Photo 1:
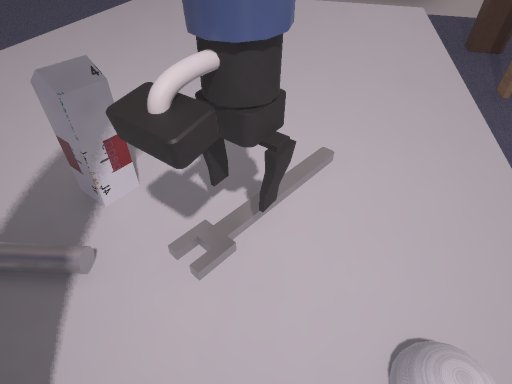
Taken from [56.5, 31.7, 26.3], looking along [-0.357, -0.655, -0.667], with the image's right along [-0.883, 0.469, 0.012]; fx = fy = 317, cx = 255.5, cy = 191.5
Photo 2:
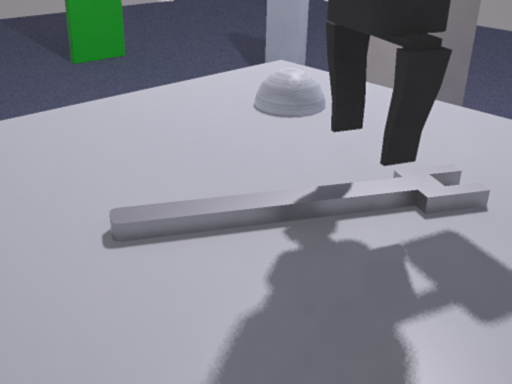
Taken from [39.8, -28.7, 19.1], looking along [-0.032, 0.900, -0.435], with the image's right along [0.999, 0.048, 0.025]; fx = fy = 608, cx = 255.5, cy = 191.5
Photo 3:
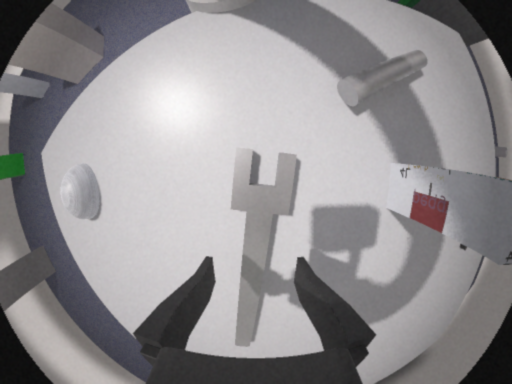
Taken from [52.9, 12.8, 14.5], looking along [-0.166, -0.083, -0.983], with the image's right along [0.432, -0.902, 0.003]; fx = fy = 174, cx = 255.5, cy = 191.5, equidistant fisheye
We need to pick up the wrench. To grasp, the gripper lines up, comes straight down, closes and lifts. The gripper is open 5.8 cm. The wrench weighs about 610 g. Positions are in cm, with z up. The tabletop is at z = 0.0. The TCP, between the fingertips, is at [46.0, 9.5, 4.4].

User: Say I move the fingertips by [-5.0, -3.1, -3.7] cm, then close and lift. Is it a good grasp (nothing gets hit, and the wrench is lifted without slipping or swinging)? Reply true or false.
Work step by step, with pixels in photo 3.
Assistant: Open fingertips: [233, 293] and [288, 292]
Their height above the table: 0.7 cm
Way in: clear.
The fingers overlap it by 0.5 cm from their tips.
Width at the pads: 2.1 cm
Once gripped, the pads press on it head-on.
Weight: about 610 g
Center of mass: [251, 274], 2.6 cm horizontally from the middle of where it's gripped
The pads can hold that.
Answer: true
